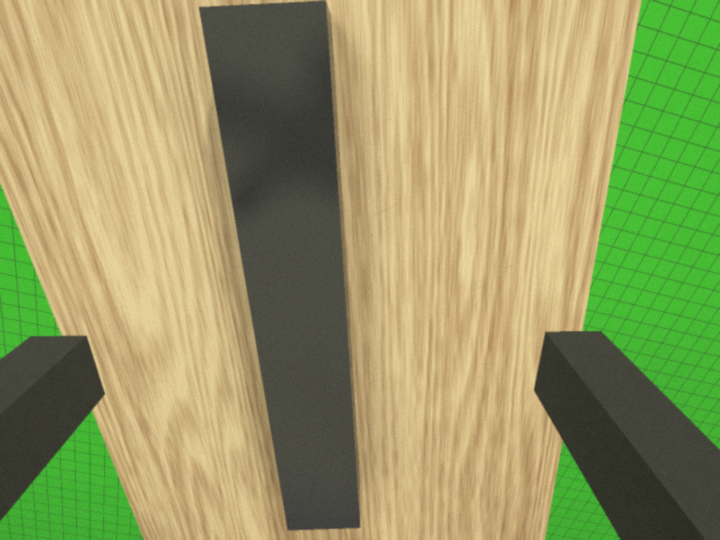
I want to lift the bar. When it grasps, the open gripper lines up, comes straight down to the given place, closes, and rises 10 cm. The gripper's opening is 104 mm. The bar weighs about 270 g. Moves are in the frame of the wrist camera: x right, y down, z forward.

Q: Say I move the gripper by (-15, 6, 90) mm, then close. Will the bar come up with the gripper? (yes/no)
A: yes

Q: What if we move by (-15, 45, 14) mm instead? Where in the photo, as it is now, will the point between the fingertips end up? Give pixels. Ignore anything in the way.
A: (269, 518)

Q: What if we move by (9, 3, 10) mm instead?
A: (357, 365)

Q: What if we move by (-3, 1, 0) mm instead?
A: (305, 363)
